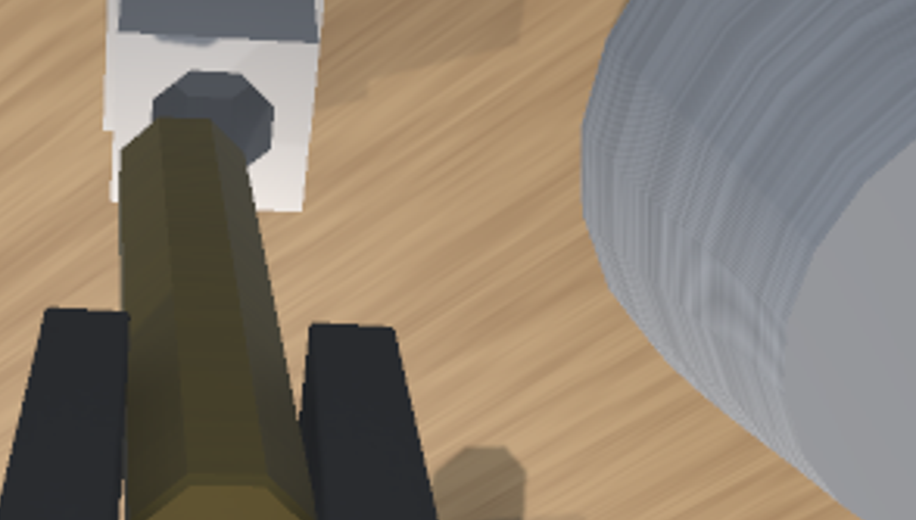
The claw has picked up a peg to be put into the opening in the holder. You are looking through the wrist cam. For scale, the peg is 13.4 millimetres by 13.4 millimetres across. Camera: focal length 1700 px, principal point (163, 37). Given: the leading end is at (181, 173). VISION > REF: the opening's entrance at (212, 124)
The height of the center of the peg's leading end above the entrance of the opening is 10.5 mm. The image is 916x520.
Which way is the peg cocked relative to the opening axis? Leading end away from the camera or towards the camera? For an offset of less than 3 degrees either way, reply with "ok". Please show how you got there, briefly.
If it were straight, the peg would be seen about 32° from end-on
It's seen about 24° from end-on
Its back end leans 32 - 24 = 8° towards the camera, so its leading end points away from the camera
Answer: Away
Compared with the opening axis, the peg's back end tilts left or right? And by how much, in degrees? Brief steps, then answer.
Leading end at (181, 173)
50 mm back along its center line: (207, 423)
If it were straight, that would be at (168, 499)
The difference has a component of 37.8 px right
At about 12.32 px/mm, that's 37.8 / 12.32 = 3.1 mm
Its back end leans asin(3.1 / 50) = 4° that way, so its leading end points left
Answer: 4 degrees right
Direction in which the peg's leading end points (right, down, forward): [-0.03, -0.33, 0.94]
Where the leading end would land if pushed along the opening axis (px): (182, 123)
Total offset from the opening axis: 3.3 mm
